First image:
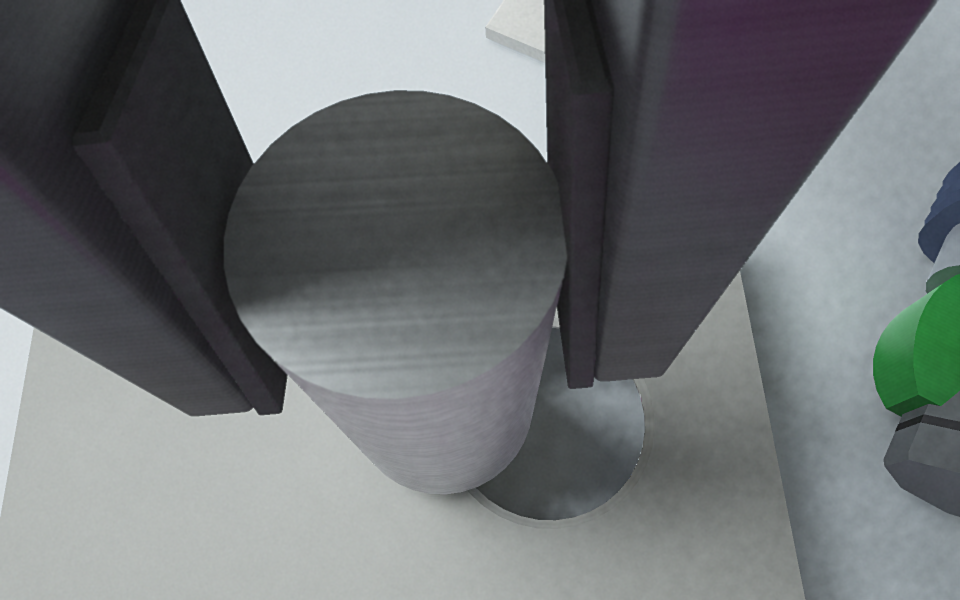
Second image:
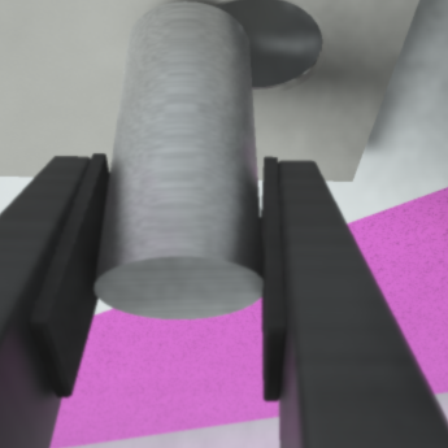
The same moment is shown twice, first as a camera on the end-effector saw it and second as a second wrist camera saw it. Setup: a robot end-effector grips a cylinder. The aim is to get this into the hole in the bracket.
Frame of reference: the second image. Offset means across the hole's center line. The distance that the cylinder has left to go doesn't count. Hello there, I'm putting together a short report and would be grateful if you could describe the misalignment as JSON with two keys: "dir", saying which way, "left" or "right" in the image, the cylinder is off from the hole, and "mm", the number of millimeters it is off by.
{"dir": "left", "mm": 15}
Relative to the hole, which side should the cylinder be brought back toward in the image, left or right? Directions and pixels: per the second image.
Right
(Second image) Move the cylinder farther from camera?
Yes
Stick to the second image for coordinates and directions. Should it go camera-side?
No.
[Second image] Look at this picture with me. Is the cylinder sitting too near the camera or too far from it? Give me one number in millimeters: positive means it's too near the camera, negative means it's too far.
+2 mm
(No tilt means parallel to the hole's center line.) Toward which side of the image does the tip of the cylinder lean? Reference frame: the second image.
Left
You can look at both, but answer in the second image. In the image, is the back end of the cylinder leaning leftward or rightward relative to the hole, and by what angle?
Rightward, 2°
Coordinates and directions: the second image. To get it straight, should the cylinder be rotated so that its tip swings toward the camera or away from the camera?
Toward the camera
